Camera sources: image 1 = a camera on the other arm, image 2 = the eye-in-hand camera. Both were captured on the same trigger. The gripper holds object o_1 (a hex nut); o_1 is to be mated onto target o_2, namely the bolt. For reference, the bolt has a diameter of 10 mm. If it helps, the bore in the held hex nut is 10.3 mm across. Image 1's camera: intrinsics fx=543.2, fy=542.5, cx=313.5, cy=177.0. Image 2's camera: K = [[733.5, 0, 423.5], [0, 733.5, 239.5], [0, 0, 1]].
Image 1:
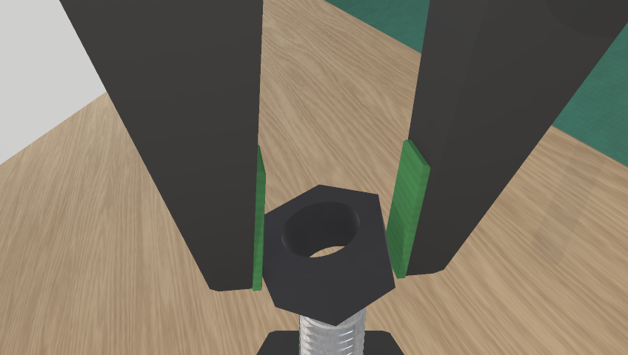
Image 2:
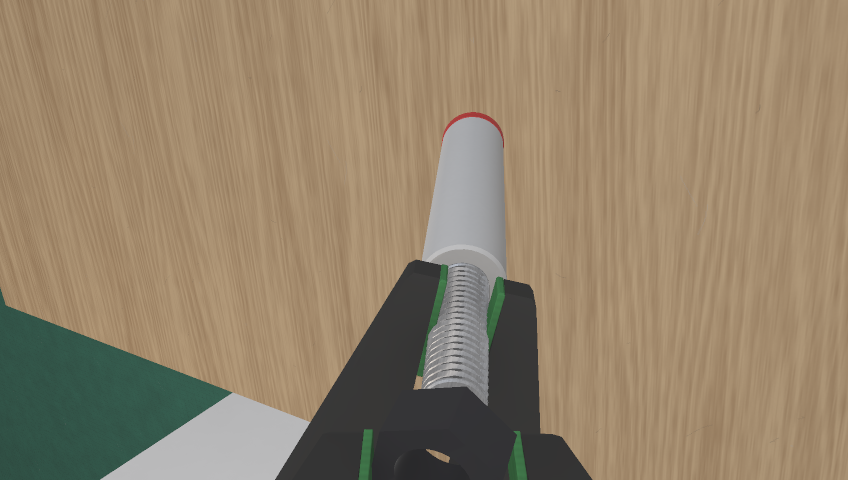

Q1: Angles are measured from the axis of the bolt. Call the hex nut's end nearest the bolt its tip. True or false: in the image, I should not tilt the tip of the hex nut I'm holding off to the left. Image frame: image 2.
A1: False

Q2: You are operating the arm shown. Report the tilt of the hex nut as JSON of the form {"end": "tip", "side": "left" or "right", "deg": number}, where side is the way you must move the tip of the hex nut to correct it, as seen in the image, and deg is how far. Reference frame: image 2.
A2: {"end": "tip", "side": "left", "deg": 13}
